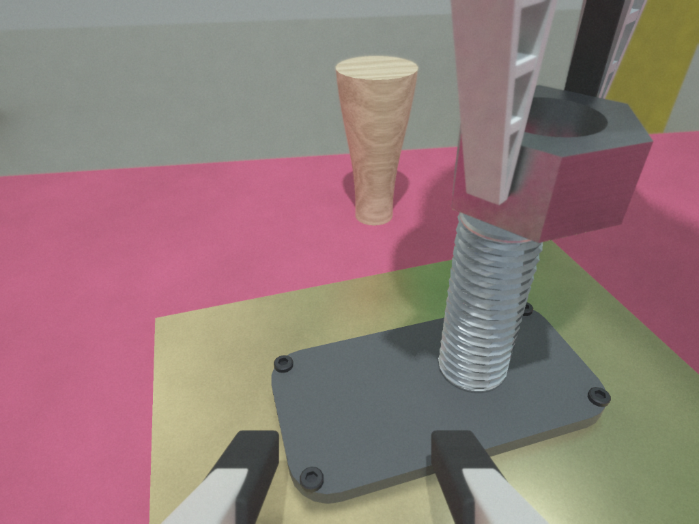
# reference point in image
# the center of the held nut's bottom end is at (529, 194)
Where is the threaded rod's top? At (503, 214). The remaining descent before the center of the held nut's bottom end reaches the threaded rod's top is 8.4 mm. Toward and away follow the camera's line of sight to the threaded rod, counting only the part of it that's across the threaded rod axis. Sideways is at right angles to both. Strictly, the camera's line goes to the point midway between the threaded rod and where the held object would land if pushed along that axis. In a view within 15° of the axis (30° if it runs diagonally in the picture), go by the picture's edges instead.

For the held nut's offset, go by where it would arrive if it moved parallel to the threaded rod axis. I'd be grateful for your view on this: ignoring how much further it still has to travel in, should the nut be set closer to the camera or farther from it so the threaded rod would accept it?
farther

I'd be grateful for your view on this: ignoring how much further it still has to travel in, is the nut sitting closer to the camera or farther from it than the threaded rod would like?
closer

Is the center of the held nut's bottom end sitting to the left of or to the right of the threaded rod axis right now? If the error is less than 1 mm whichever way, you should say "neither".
Right

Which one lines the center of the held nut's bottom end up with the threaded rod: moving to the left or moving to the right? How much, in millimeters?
Left, 5.3 mm
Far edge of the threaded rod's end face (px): (508, 195)
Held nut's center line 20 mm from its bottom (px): (548, 117)
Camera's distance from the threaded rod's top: 13.9 cm
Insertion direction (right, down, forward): [0.01, 0.79, 0.61]
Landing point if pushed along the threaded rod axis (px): (523, 222)
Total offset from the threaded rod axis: 5.8 mm
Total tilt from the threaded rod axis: 0 degrees
